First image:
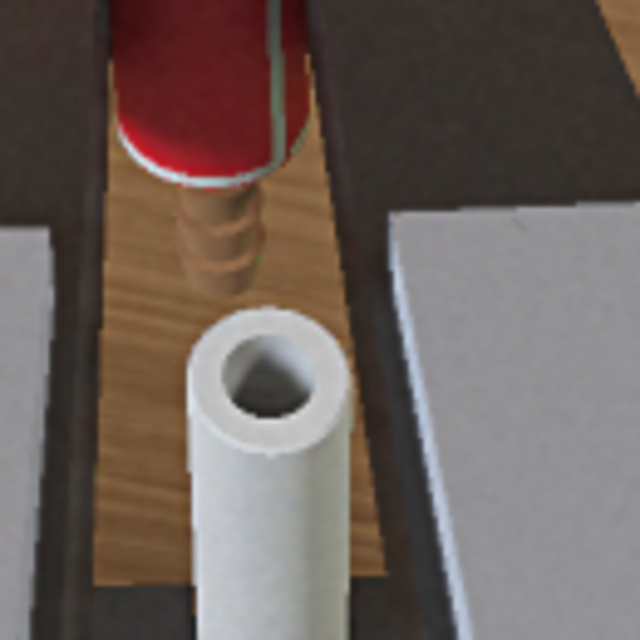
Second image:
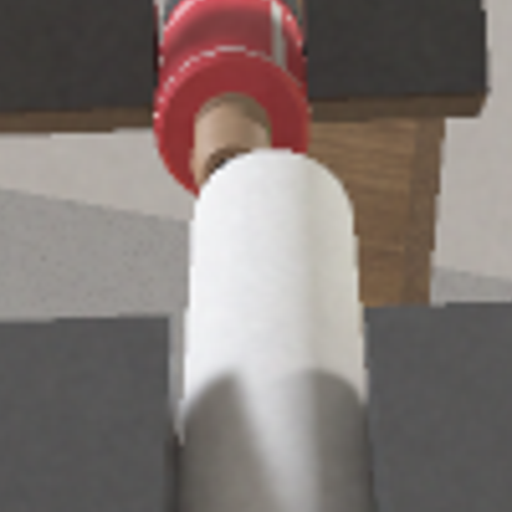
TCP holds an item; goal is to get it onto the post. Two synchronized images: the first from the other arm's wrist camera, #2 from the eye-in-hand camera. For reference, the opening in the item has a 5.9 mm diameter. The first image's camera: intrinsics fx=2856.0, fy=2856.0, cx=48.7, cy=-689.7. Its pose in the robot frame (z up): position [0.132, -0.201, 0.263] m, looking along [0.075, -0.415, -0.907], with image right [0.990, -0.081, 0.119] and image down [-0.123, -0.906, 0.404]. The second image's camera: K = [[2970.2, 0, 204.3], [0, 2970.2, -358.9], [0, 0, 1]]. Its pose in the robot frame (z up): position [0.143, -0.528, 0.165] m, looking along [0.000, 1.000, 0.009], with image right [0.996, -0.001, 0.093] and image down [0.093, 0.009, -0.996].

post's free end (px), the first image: [221, 270]
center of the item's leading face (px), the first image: [268, 376]
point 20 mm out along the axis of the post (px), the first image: [233, 486]
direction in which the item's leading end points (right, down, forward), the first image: [-0.05, -0.80, -0.59]
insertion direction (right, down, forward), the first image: [-0.07, -0.86, -0.50]
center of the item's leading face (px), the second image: [273, 224]
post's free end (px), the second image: [232, 177]
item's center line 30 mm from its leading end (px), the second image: [275, 440]
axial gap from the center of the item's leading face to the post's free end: 10.1 mm
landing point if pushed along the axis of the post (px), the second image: [270, 181]
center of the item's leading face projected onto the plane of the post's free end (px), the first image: [263, 263]

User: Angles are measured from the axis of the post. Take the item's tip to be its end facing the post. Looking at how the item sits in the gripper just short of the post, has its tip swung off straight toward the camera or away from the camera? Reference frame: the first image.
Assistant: Its tip has swung 6° toward the camera.

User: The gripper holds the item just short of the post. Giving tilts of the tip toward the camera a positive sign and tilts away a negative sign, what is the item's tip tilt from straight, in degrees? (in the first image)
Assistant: +6°

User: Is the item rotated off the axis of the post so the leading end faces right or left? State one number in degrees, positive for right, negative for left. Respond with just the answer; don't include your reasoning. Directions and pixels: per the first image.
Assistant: +1
